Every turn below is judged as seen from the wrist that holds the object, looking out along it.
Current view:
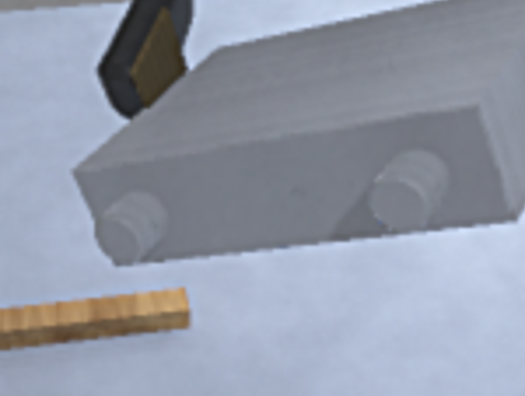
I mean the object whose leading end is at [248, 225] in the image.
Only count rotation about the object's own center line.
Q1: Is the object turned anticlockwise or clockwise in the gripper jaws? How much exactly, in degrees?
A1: clockwise, 18°
